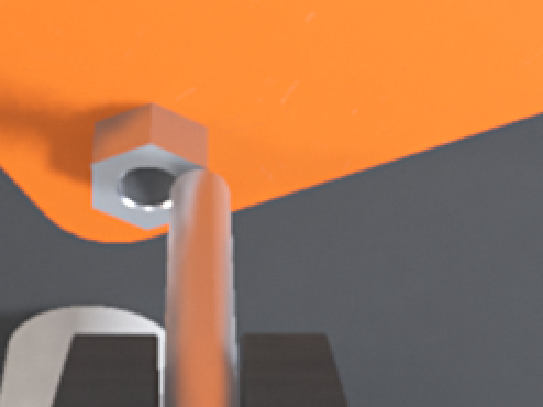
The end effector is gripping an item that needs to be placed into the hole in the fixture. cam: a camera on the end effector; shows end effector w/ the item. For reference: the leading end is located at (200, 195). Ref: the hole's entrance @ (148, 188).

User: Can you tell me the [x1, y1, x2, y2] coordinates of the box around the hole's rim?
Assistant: [118, 168, 179, 208]
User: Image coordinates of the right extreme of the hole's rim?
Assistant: (179, 189)
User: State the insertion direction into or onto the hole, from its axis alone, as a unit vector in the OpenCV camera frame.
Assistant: [0.01, -0.79, 0.61]
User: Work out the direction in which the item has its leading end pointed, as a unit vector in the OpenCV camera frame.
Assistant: [0.00, -0.51, 0.86]
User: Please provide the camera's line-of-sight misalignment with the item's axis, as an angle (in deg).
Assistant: 28
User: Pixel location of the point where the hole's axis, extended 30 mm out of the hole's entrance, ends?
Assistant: (140, 397)
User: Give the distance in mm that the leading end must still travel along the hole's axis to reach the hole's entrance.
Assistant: 1.5 mm
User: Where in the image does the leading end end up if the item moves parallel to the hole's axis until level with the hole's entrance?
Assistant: (200, 186)
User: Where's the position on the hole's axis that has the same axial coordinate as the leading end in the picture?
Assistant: (148, 197)
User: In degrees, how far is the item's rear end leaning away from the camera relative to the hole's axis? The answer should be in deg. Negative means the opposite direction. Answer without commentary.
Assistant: -21
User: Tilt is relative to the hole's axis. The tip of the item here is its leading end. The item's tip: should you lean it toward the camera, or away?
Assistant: toward
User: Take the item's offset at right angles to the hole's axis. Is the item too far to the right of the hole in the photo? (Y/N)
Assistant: Y
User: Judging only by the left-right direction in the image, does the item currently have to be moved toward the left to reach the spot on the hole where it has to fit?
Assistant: Yes
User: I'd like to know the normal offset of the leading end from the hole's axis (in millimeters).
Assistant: 6.3
